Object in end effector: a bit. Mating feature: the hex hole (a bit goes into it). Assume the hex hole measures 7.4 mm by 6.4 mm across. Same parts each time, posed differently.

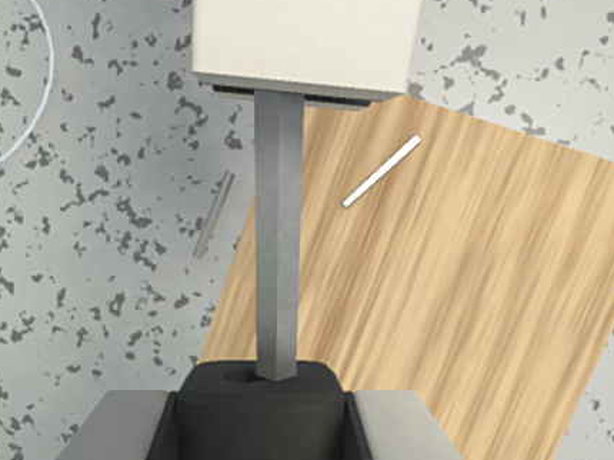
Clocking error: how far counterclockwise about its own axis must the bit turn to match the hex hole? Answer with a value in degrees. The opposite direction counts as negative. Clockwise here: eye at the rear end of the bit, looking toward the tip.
0.7

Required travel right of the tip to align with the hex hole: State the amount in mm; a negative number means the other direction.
-4

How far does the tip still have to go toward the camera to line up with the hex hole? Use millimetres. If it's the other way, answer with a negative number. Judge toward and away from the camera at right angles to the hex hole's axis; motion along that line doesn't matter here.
-1

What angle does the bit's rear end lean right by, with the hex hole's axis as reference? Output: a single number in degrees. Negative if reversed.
0.0

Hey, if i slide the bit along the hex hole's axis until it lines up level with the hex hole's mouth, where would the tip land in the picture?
[276, 376]

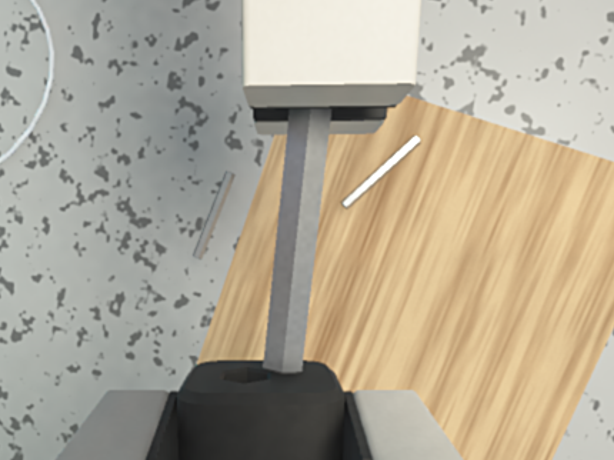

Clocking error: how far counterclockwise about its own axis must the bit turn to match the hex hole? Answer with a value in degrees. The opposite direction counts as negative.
2.5

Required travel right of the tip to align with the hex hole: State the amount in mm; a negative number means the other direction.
-5

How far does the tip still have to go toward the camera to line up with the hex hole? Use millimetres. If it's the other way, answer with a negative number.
0

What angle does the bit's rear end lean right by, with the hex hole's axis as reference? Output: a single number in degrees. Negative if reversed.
5.9

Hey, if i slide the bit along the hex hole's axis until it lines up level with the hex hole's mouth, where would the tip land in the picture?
[282, 374]

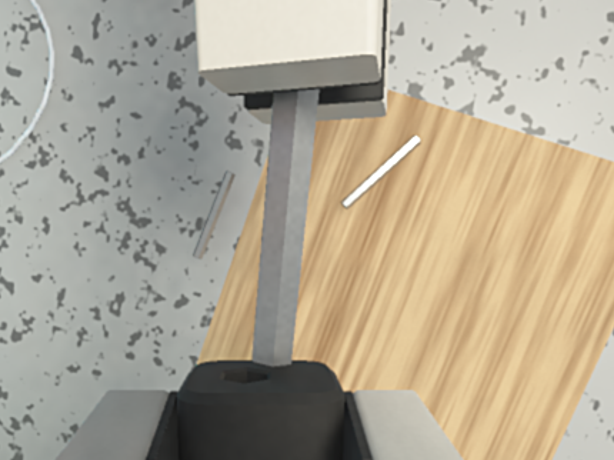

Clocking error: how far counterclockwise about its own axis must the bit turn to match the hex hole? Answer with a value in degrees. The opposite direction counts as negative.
-3.2

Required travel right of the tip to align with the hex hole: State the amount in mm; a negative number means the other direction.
-4

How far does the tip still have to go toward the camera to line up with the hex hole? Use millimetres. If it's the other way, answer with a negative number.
0

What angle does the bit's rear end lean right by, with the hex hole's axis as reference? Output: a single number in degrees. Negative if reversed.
4.9

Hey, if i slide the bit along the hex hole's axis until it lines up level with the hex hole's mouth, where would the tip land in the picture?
[271, 374]

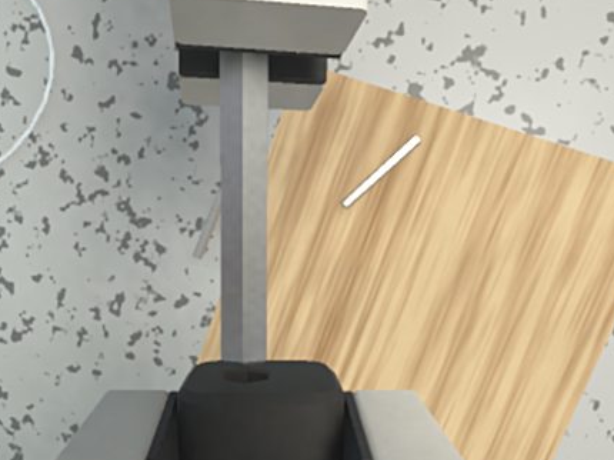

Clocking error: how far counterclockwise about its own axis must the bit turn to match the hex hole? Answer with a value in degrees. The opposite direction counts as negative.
0.3

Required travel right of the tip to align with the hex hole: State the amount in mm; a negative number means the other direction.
0

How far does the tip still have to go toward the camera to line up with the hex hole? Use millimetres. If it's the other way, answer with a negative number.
-10

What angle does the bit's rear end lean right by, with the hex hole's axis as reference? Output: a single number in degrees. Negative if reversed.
0.5

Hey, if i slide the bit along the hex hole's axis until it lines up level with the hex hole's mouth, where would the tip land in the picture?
[244, 396]

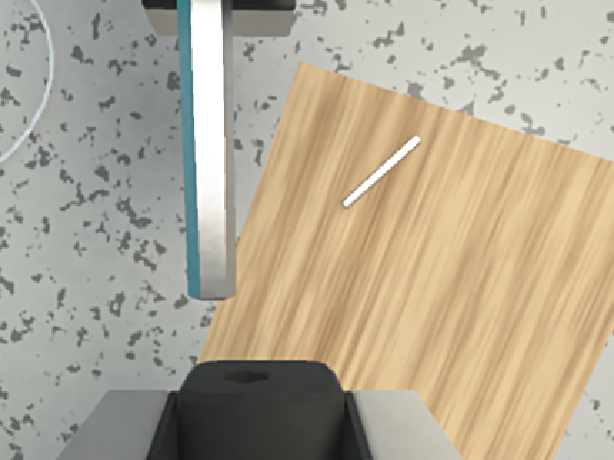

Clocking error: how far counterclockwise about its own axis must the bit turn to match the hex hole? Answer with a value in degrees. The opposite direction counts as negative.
20.3

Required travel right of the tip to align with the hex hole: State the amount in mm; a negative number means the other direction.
4

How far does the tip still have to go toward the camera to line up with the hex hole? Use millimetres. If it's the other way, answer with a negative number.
-4

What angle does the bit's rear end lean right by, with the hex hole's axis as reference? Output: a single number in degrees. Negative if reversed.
-0.2

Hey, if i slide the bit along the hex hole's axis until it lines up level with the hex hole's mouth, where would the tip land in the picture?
[214, 383]

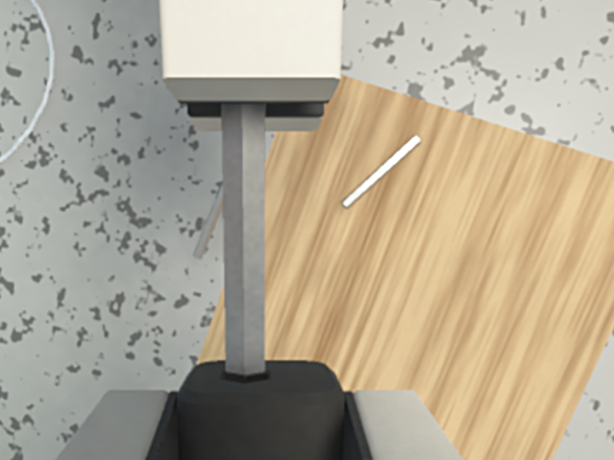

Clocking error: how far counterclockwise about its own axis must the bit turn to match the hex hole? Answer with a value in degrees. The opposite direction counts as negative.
0.0

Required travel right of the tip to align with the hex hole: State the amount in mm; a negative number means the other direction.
0

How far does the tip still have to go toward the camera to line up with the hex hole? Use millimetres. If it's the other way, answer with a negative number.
0

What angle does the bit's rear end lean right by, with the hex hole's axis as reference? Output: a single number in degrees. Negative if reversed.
0.0

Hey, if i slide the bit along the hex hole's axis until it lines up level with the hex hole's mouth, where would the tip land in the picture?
[245, 374]

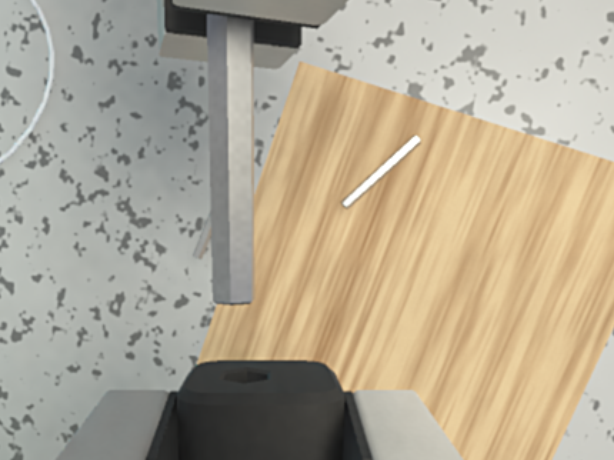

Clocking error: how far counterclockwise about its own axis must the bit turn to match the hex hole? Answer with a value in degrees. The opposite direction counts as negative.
4.2

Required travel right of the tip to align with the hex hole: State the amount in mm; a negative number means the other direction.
2

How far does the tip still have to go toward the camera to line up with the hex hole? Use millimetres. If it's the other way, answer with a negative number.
0

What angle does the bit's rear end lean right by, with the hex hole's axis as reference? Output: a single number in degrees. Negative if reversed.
0.0

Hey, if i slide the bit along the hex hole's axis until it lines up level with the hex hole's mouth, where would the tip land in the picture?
[235, 374]

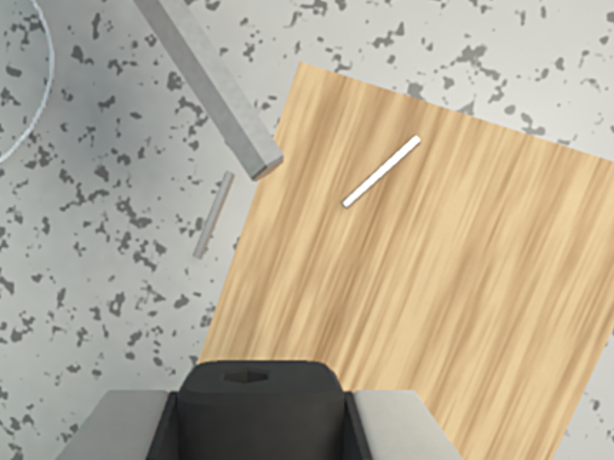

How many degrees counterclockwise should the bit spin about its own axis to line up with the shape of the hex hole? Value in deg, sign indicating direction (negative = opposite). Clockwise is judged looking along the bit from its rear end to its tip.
2.9

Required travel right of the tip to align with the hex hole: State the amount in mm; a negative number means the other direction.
-3

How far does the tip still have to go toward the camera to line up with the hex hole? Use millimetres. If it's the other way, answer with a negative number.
3

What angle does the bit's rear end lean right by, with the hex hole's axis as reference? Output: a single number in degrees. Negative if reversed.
-33.8

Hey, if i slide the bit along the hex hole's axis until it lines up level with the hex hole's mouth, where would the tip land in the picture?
[268, 369]
